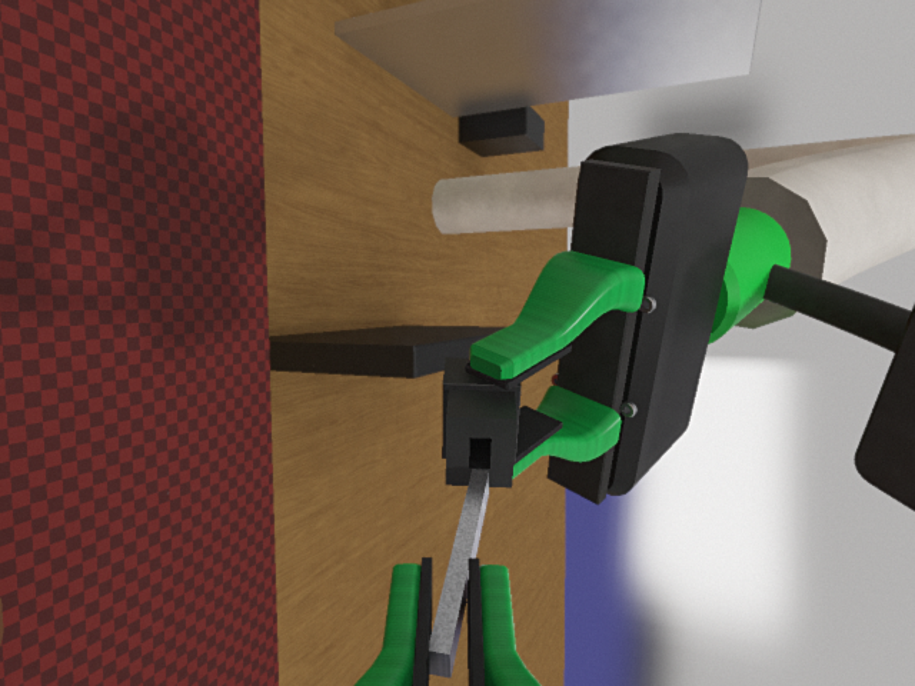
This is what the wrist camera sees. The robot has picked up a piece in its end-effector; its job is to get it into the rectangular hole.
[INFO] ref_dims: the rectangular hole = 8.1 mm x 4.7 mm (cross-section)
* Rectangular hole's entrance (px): [480, 453]
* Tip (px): [480, 481]
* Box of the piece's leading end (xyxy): [472, 468, 489, 493]
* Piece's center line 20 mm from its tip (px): [463, 557]
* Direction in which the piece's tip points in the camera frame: [0.20, -0.53, 0.82]
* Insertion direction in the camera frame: [0.04, -0.44, 0.90]
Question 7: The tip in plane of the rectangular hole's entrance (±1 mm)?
Yes
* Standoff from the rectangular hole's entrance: 0.0008 m
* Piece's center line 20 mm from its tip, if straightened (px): [480, 550]
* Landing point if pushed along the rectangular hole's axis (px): [480, 478]
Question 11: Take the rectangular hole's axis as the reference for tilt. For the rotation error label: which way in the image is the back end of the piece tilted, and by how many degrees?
Left, 9.2°
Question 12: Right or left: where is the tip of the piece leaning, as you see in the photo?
right
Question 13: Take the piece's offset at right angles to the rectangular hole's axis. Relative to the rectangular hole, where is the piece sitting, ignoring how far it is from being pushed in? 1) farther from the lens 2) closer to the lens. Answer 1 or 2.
1
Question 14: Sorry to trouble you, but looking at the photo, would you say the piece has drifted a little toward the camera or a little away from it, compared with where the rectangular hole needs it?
away
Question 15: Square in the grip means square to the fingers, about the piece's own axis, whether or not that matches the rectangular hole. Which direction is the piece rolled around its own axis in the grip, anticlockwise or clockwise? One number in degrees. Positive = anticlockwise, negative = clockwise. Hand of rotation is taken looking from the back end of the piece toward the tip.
+2.2
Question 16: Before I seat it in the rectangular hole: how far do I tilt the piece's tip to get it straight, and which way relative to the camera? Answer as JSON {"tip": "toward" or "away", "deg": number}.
{"tip": "away", "deg": 6.3}
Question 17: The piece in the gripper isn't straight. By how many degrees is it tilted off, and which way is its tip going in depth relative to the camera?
6.3°, tip toward the camera
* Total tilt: 11.1 degrees
